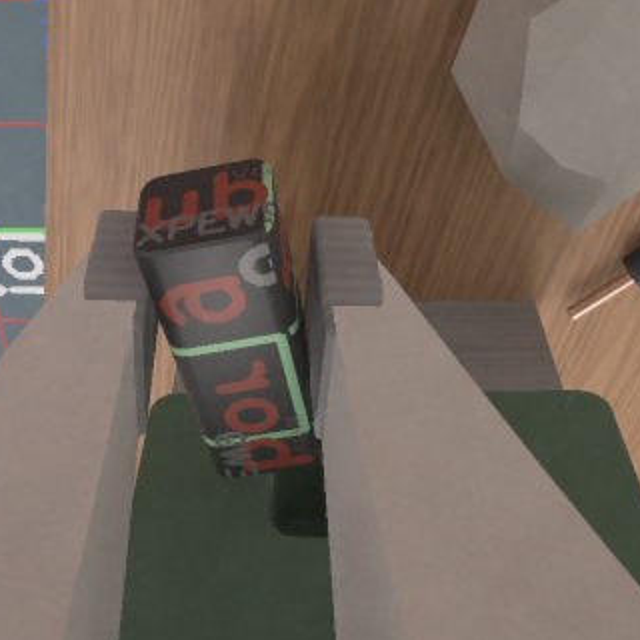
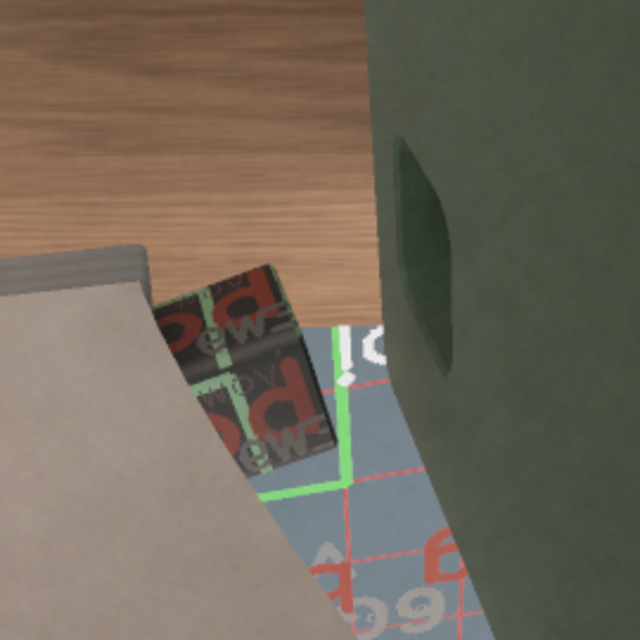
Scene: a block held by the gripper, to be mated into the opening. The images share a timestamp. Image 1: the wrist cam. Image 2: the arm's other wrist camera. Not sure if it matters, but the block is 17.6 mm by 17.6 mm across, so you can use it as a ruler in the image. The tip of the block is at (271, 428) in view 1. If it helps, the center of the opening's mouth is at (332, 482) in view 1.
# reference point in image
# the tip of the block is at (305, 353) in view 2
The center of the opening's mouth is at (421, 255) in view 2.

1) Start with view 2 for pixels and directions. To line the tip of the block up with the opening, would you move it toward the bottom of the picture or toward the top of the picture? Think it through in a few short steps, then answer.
Leading end at (305, 353), opening at (421, 255)
Gap along the axis ≈ 13.4 mm
Pushed straight in, it lands at (424, 329)
Its miss has a component of 73.4 px toward the bottom of the picture
Scale that way ≈ 9.18 px/mm
Offset = 73.4 / 9.18 = 8.0 mm
So: up
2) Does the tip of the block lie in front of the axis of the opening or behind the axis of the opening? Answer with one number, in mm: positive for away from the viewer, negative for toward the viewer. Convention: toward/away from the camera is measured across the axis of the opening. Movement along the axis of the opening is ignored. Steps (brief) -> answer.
View 2: leading end at (305, 353), opening at (421, 255)
View 1: leading end at (271, 428), opening at (332, 482)
Let g be the gap along the axis, d the offset away from view 2's camera, and s the offset downward in view 2
s ≈ 8.0 mm
In view 2 it looks 14.2 mm out along the axis: 0.98 g + 0.21 d - 0.01 s = 14.2
In view 1 it looks -9.5 mm across the axis (right is positive): -0.61 d - 0.79 s = -9.5
Solving: g = 13.5 mm, d = 5.2 mm
So: +5.2
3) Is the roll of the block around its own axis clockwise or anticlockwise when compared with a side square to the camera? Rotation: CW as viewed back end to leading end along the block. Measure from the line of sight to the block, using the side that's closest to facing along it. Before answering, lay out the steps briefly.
Across its leading end, its midline runs from (285, 293) to (323, 407)
Square to the camera, that would run from (280, 283) to (330, 422)
So it's rolled about 35° clockwise
So: clockwise
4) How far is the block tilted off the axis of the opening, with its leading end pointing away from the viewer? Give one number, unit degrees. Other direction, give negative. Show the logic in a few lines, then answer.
If it were straight, the block would be seen about 85° from end-on
It's seen about 88° from end-on
Its back end leans 88 - 85 = 3° away from the viewer, so its leading end points toward the viewer
So: -3
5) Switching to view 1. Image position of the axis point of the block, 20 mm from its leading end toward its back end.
(243, 337)
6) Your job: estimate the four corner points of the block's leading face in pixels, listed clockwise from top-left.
(219, 398), (319, 381), (327, 462), (218, 479)
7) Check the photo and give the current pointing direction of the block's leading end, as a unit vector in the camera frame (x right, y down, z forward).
[0.19, 0.75, 0.63]
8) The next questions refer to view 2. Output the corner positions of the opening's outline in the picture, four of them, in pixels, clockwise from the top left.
(392, 124), (449, 220), (450, 389), (399, 282)
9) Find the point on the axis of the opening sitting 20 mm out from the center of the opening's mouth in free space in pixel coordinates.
(235, 293)
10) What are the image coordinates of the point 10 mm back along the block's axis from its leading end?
(221, 382)
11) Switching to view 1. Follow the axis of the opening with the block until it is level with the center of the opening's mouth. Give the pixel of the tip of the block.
(274, 484)
